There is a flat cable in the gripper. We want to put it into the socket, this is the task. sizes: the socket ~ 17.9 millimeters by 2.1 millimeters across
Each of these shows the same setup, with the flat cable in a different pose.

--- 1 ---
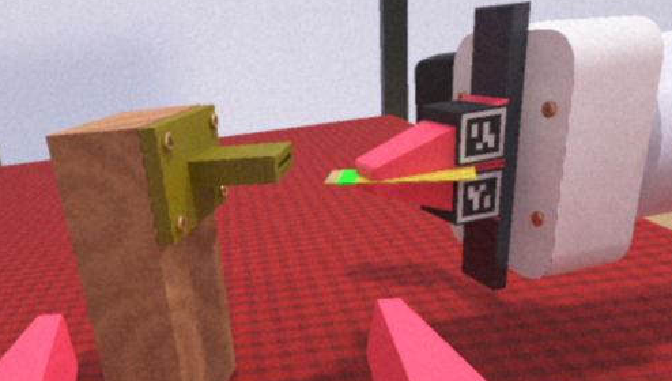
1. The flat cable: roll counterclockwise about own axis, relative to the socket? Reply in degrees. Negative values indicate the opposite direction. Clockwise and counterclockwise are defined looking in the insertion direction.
1
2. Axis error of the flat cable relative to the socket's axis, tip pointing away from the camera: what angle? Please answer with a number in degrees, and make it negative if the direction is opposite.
0
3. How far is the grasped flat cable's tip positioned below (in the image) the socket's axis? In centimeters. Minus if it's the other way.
0.63
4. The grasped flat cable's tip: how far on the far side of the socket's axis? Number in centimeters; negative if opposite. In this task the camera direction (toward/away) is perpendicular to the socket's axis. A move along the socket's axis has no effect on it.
0.12
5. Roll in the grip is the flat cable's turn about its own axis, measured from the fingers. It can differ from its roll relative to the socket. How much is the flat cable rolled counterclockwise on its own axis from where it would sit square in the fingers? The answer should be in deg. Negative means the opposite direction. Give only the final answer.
0
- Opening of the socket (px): x=284, y=161
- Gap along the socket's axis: 1.47 cm

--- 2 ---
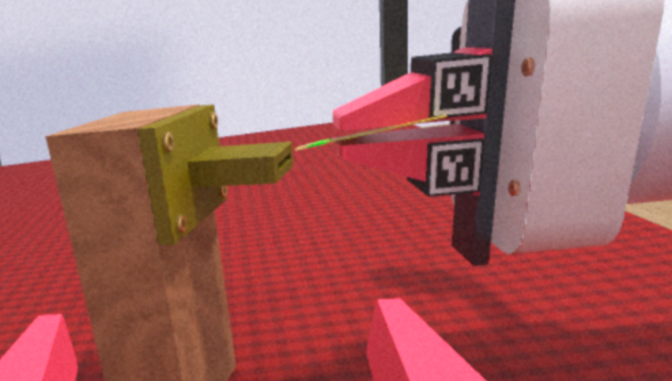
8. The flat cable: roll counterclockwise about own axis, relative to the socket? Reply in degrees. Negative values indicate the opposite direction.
-7
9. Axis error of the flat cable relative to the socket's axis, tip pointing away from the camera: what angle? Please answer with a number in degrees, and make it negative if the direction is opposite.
5
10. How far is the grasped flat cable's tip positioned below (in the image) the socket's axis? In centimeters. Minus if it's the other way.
-0.45
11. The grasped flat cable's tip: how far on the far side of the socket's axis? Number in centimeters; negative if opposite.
-0.08
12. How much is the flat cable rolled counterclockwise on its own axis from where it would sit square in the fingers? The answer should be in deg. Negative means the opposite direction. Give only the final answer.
-6
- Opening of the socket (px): x=284, y=161
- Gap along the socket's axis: 0.65 cm

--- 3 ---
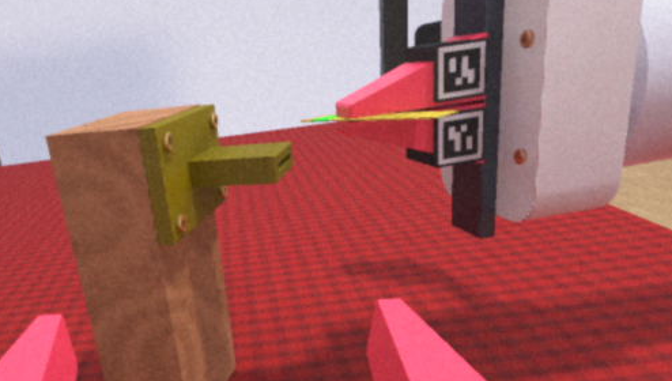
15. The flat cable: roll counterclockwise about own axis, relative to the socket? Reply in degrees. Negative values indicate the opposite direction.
-3
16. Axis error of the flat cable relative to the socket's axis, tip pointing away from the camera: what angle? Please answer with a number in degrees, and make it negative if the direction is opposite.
21
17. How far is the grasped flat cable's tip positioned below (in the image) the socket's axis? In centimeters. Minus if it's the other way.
-1.37
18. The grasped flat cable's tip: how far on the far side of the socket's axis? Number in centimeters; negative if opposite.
0.66
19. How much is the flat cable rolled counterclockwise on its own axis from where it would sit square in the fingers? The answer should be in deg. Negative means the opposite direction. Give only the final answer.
-3
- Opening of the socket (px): x=284, y=161
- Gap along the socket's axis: 0.93 cm

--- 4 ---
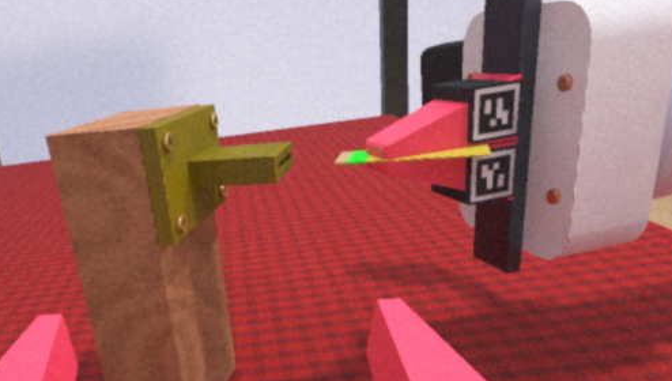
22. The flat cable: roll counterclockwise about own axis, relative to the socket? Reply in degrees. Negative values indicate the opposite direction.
0
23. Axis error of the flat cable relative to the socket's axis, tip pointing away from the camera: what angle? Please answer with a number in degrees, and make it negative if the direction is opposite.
0
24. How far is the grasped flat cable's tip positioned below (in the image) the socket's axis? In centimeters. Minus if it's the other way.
0.00
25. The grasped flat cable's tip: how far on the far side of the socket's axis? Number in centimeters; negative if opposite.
0.00
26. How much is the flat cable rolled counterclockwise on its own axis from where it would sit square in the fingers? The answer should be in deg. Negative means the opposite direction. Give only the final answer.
0
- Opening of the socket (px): x=284, y=161
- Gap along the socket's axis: 1.84 cm

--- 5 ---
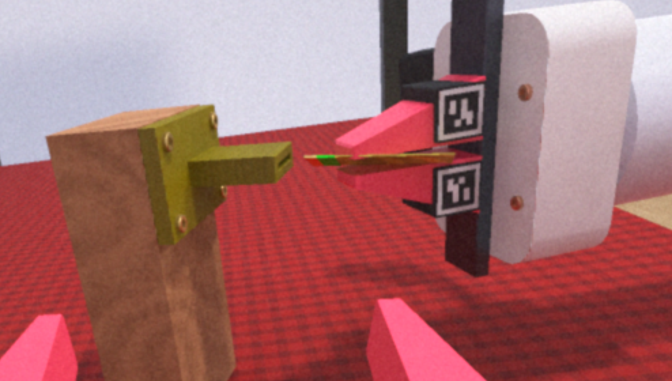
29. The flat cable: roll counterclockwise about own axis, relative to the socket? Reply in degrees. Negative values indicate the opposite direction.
-22
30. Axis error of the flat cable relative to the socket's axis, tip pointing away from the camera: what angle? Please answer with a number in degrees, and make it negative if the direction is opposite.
-1
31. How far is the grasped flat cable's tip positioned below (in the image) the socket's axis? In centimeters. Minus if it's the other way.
0.04
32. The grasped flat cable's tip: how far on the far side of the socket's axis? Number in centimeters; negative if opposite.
0.03
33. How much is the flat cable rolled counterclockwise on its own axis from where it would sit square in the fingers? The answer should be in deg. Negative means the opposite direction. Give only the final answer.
-22
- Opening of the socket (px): x=284, y=161
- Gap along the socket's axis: 0.83 cm

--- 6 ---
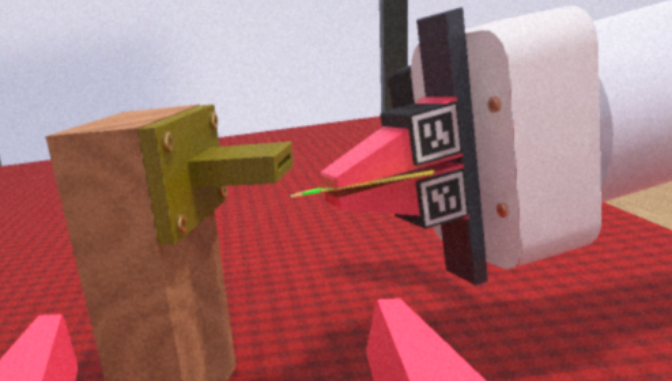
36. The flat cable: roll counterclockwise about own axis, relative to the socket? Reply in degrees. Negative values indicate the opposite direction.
-11
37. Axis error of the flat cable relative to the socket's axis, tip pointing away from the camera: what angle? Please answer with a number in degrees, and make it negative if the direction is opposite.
3
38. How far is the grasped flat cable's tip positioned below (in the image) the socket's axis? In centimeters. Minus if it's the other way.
1.14
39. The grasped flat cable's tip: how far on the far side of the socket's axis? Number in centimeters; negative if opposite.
0.62
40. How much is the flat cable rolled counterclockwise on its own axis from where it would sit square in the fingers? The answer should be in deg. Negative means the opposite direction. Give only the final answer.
-11
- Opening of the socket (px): x=284, y=161
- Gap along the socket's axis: 0.27 cm

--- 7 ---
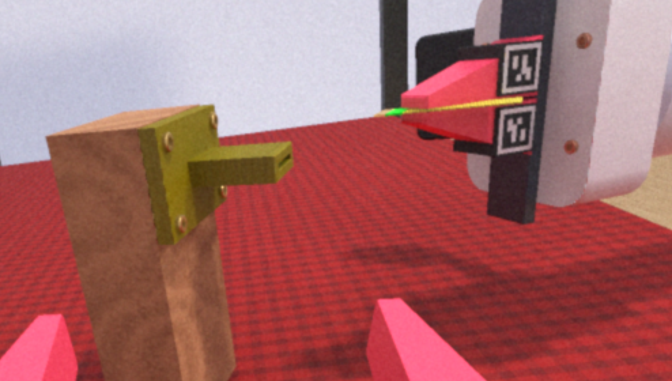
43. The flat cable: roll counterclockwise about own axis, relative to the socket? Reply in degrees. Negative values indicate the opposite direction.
-3
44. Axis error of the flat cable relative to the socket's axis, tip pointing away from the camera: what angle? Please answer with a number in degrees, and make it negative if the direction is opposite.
7
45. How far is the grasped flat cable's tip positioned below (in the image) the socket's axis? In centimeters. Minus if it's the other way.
-1.41
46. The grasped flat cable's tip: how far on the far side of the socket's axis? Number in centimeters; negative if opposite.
2.48
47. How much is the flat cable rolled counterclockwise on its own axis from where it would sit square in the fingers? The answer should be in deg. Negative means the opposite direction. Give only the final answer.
0
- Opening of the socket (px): x=284, y=161
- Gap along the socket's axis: 2.93 cm

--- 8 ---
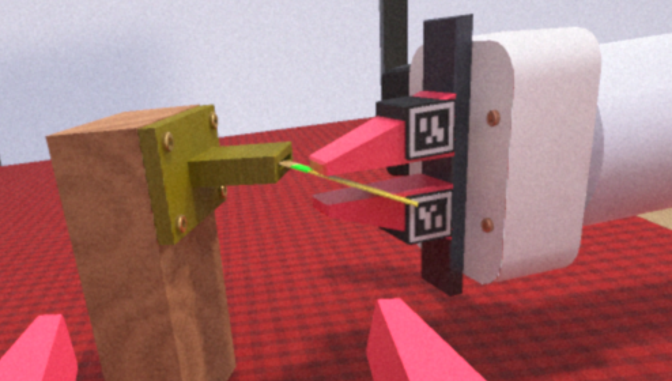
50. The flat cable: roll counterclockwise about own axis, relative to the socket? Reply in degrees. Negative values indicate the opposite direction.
-12
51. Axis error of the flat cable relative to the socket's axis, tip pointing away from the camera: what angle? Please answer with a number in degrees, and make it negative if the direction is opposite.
-2
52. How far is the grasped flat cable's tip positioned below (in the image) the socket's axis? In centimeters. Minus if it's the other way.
0.03
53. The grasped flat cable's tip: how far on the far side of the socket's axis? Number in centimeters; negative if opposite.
-0.21
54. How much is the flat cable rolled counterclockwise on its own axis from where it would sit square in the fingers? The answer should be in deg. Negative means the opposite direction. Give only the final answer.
-13
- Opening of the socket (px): x=284, y=161
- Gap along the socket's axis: 0.05 cm
